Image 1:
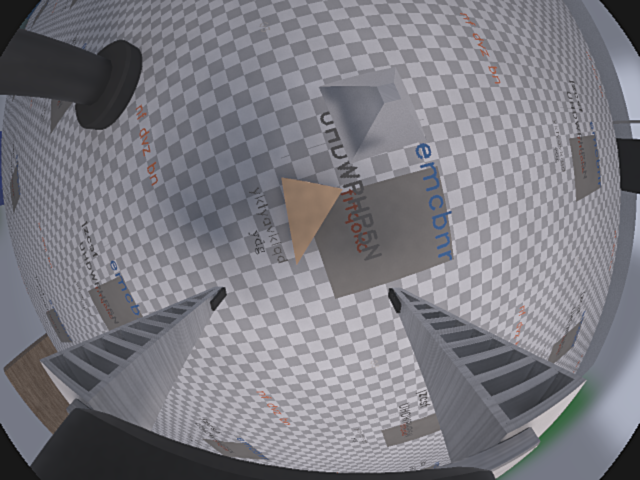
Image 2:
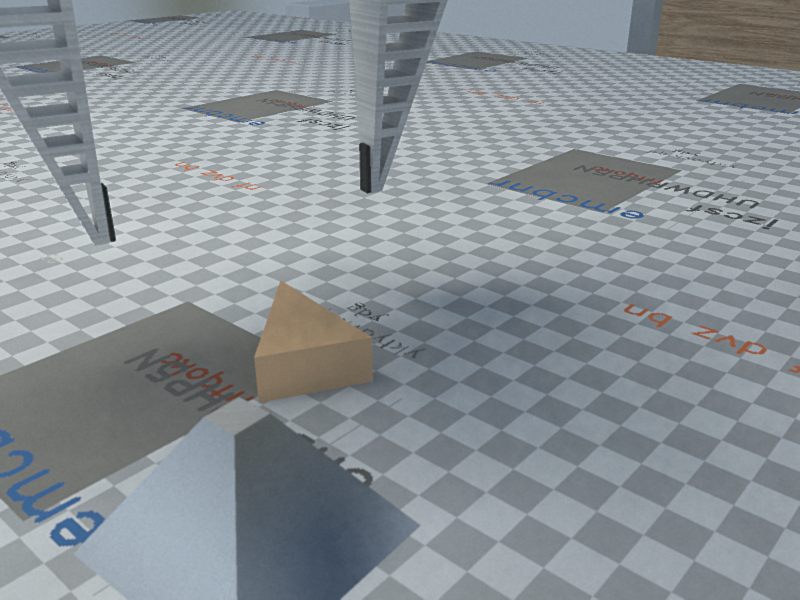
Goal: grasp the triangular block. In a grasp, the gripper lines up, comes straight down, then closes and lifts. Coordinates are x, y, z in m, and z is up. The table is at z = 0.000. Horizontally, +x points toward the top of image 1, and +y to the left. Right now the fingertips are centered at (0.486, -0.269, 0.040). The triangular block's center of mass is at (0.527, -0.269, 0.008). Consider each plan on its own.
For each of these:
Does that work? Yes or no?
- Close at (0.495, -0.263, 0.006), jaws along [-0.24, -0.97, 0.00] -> Yes
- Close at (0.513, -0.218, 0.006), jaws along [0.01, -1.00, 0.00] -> No
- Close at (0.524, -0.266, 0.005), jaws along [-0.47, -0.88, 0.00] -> Yes
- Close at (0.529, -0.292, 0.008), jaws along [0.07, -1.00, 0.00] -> Yes
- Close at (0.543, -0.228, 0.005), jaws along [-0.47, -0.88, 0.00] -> No
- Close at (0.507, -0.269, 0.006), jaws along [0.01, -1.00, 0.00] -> Yes
